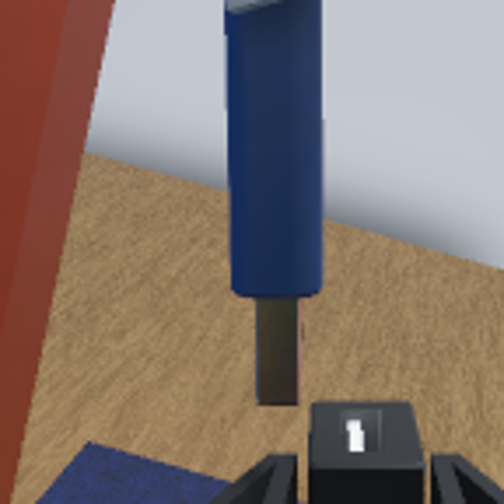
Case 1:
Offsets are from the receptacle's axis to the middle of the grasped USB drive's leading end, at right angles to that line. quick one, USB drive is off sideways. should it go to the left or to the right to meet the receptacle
to the right
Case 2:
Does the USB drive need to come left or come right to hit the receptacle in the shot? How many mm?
Right, 9 mm
